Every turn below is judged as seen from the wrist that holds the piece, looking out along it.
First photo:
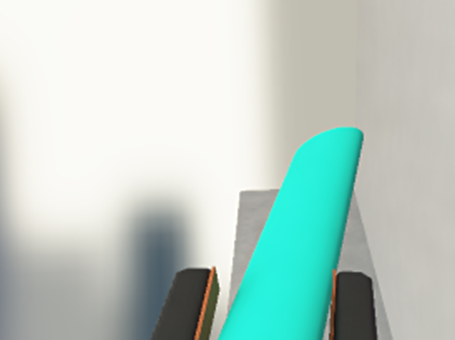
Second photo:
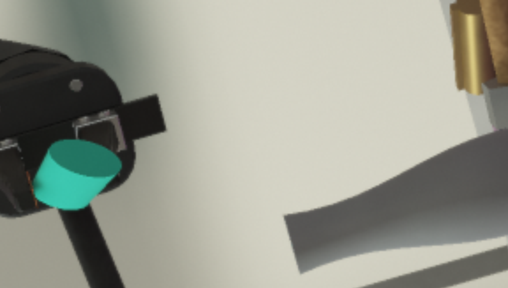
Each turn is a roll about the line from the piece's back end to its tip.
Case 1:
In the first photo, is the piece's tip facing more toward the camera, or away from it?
away
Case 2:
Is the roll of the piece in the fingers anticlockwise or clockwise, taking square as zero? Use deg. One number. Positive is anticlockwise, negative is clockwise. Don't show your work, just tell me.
30
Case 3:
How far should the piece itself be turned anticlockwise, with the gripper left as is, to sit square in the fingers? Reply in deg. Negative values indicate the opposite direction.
-30
